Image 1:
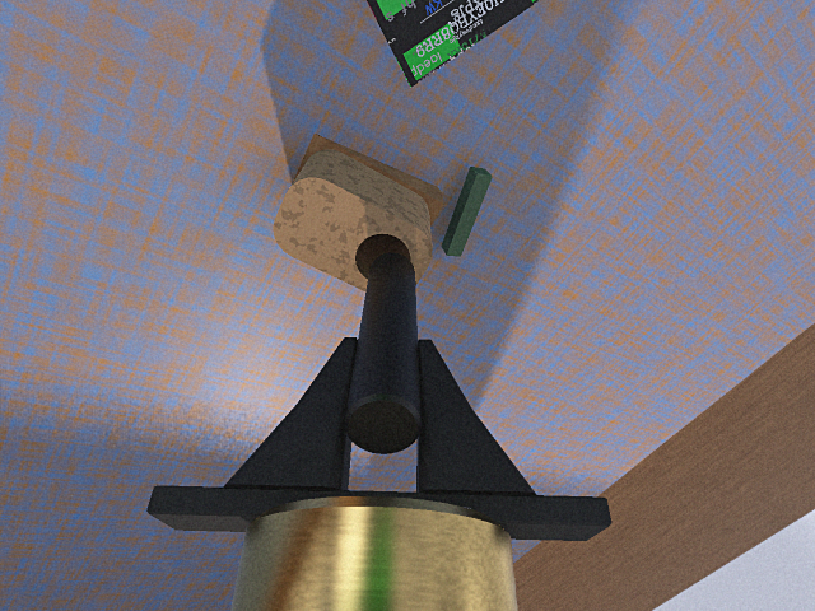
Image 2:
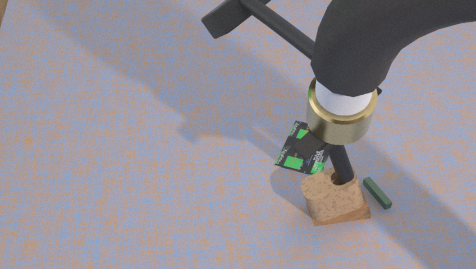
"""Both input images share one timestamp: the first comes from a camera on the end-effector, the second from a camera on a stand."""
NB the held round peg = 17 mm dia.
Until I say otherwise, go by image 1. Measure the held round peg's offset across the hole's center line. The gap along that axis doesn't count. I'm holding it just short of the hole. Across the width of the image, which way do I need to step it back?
To the left.

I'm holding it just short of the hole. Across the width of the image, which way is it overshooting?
To the right.

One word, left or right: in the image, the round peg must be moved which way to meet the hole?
left

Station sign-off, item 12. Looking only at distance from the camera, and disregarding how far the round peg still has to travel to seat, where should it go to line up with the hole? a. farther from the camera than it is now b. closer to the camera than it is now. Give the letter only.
b

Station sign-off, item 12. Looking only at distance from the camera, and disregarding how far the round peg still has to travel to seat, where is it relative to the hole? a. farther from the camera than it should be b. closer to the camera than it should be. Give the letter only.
a

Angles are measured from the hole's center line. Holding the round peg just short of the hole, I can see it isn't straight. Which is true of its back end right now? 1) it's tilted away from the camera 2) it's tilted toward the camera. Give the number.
2

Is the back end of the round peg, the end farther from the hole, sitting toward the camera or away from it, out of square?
Toward the camera

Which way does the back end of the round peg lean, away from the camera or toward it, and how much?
Toward the camera, 4 degrees.
